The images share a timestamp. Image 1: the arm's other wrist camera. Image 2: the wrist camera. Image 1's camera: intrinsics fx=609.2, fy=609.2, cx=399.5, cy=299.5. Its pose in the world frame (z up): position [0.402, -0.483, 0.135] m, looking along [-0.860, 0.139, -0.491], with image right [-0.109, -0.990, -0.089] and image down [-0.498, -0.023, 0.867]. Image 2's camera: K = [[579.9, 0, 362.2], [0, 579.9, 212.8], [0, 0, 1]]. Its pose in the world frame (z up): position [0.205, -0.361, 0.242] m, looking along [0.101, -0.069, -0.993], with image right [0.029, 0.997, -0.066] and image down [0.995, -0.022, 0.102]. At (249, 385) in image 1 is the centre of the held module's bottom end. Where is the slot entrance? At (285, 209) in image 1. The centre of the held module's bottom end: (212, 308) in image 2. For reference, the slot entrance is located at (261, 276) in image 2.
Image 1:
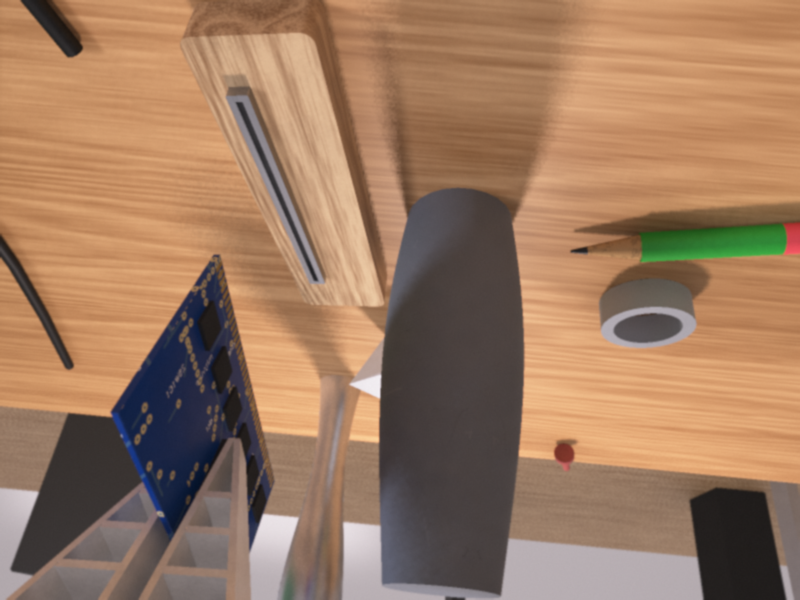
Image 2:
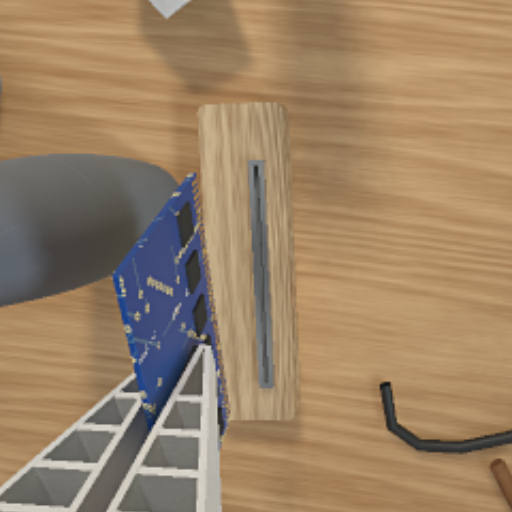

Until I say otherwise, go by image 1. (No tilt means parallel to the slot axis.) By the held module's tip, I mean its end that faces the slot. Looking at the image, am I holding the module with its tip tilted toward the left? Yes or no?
No
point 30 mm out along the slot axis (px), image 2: (240, 294)

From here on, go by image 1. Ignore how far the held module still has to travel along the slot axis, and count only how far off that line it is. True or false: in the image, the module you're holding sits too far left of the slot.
False

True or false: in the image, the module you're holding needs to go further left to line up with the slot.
True
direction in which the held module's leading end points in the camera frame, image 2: [0.04, -0.46, 0.88]
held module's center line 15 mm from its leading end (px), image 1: (230, 427)

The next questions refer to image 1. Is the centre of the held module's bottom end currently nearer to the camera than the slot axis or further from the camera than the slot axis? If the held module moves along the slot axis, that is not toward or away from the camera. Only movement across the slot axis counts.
further

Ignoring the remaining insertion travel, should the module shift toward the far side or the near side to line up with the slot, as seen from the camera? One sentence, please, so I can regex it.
It should shift toward the near side.

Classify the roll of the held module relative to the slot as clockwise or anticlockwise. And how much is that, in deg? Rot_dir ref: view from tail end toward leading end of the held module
clockwise, 2.9°

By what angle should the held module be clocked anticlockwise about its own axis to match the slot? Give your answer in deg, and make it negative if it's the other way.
2.9
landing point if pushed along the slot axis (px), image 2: (260, 268)
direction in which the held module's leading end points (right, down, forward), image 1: [0.13, -0.62, 0.77]
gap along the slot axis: 59 mm
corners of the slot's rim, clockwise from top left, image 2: (253, 170), (258, 170), (268, 378), (263, 378)

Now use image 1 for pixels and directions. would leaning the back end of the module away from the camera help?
yes

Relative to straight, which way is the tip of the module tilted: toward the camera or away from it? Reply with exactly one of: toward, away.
away
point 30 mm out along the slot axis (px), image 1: (266, 289)
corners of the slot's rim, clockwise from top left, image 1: (237, 107), (244, 107), (317, 278), (312, 278)
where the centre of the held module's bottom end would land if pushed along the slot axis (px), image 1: (287, 215)
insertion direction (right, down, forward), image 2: [0.07, -0.10, 0.99]
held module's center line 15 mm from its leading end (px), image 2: (198, 341)
